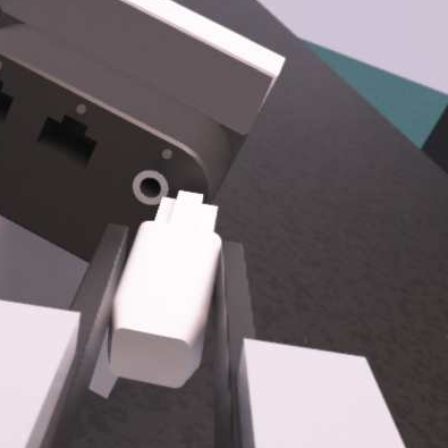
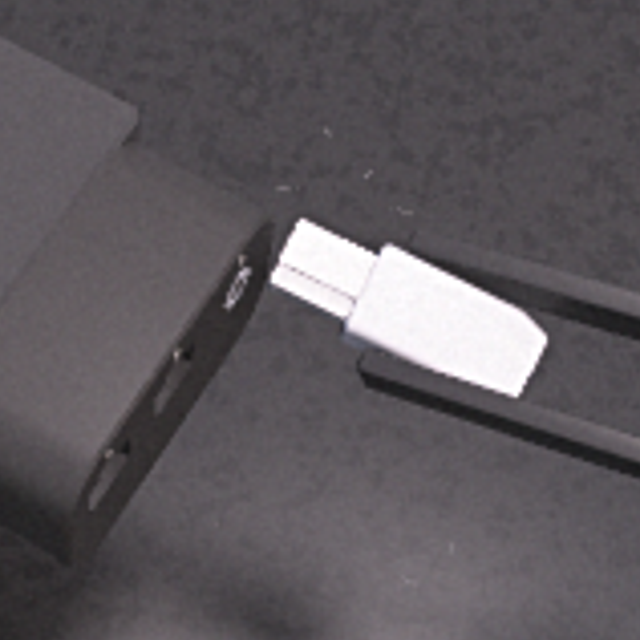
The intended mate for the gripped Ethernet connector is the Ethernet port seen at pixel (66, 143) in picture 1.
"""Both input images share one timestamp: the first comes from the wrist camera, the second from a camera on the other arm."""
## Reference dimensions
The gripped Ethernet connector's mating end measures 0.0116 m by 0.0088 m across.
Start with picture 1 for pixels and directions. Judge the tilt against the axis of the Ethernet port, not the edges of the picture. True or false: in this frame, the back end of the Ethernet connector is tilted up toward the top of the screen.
False
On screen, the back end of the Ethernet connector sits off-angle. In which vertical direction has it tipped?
Down
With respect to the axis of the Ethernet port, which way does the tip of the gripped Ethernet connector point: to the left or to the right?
Left
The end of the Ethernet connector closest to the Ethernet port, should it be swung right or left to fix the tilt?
It should be swung right.
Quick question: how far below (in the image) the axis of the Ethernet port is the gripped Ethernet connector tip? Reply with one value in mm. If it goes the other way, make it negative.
12.8
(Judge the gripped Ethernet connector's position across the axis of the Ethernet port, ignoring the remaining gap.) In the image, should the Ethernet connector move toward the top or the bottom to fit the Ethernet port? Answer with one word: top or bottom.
top
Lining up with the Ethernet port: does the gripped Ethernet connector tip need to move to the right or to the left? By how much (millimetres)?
27.9 mm left
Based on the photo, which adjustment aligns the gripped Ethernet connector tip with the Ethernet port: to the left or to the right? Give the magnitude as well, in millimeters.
27.9 mm left
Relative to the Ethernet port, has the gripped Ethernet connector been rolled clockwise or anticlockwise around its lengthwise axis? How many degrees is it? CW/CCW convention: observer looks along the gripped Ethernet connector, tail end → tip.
17.4 degrees anticlockwise
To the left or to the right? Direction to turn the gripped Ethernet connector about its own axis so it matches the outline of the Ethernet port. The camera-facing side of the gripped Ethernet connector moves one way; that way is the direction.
Right
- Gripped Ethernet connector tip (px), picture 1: (188, 214)
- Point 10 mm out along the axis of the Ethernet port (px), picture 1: (50, 156)
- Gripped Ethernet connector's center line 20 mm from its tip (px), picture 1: (174, 266)
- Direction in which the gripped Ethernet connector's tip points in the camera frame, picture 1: [0.19, -0.41, 0.89]
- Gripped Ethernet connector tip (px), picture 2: (283, 254)
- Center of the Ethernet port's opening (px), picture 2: (174, 380)
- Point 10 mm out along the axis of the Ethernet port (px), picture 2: (224, 408)
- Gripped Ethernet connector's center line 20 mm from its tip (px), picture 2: (385, 305)
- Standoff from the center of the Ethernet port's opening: 3.5 mm
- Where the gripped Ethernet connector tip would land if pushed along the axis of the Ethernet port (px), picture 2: (266, 245)
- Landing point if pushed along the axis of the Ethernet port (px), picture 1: (191, 209)
